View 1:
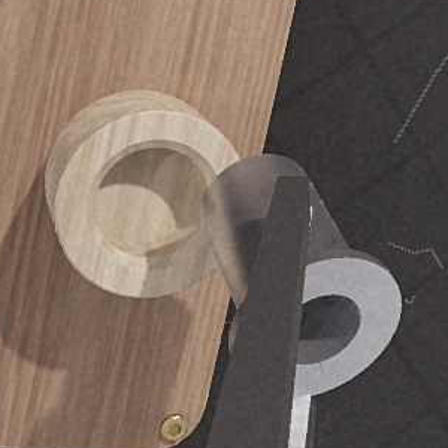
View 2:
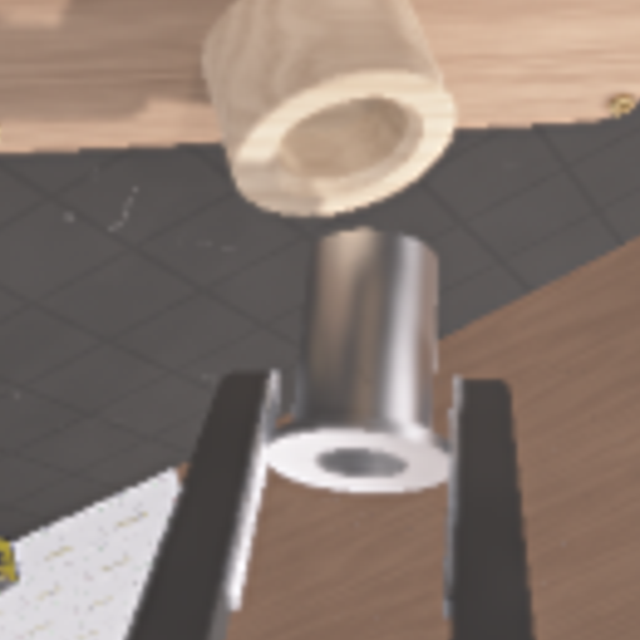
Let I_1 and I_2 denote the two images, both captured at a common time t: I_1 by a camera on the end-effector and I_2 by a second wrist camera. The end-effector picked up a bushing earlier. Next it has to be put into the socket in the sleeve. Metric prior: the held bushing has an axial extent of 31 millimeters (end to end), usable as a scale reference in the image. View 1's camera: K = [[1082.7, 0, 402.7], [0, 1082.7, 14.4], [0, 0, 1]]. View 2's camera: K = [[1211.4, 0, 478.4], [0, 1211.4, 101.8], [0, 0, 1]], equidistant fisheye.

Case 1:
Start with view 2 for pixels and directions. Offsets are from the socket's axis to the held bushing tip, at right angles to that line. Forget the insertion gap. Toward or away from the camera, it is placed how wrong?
Too far away from the camera
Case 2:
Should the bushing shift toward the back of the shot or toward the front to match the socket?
Toward the front
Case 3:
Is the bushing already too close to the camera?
No
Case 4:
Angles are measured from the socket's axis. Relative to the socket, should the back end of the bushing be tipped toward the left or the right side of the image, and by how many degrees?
Toward the right side, 21 degrees
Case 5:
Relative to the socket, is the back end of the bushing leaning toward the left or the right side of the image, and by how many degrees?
Toward the left side, 21 degrees
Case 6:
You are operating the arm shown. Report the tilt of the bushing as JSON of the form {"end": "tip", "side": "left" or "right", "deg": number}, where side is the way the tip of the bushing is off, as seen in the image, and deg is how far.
{"end": "tip", "side": "right", "deg": 21}
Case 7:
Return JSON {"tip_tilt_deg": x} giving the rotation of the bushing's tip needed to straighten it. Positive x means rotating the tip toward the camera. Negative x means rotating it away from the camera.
{"tip_tilt_deg": 2}
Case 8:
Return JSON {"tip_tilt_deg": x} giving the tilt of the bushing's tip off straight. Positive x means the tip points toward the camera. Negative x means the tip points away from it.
{"tip_tilt_deg": -2}
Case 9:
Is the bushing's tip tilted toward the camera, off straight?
No.
